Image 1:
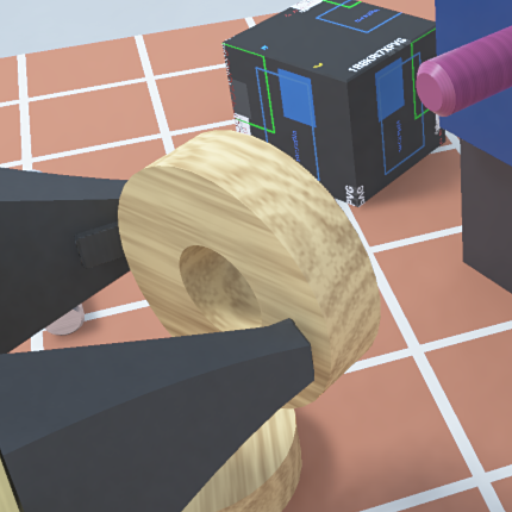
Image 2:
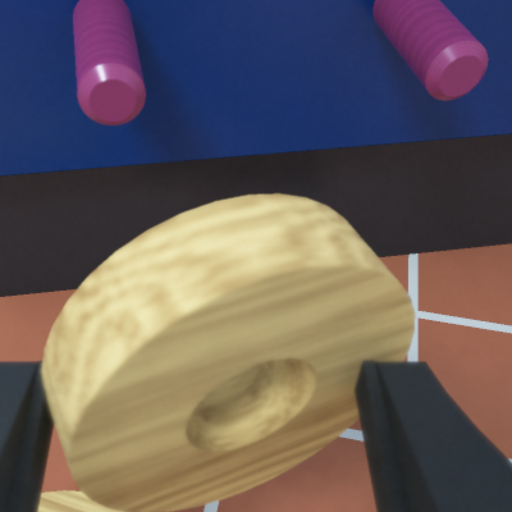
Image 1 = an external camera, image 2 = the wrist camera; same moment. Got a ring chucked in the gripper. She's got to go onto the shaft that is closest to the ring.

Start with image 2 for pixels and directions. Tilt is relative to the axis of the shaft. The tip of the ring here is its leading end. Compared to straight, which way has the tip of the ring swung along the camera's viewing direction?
Toward the camera

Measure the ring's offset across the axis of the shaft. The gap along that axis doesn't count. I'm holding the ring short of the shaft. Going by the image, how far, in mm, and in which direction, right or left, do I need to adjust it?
9.1 mm, left

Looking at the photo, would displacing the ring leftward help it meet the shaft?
Yes

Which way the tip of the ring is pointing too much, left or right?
It points too much to the left.

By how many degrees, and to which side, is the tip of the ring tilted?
14° to the left

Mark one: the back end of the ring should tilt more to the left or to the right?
left

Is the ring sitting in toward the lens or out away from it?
out
